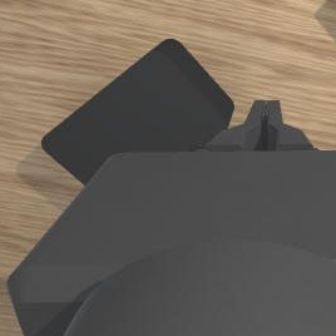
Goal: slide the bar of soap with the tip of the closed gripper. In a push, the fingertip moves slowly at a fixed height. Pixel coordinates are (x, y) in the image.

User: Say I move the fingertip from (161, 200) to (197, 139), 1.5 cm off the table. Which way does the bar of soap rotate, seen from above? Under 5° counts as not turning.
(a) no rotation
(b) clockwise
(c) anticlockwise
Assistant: c
